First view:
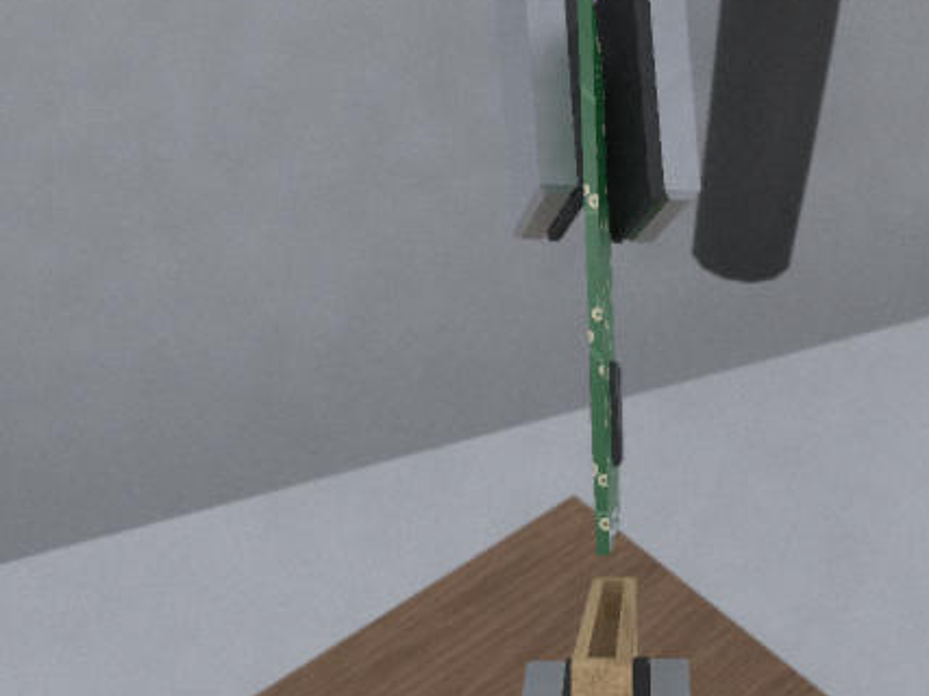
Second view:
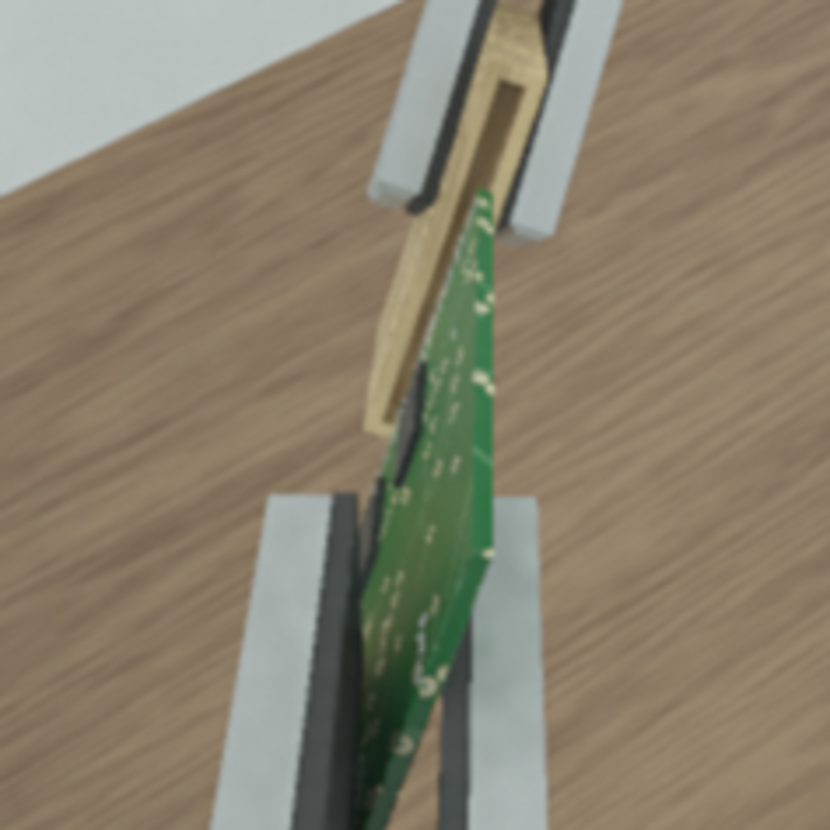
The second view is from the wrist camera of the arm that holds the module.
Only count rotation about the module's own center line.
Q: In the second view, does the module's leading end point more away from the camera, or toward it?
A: Away
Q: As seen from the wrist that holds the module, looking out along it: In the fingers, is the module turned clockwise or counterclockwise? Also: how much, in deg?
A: 18 deg clockwise
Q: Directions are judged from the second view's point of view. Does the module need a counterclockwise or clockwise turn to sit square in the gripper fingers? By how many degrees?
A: 18 deg counterclockwise
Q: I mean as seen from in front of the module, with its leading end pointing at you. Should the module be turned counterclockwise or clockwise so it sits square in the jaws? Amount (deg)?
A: 18 deg clockwise
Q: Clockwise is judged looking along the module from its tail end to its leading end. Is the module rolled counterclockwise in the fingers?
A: No
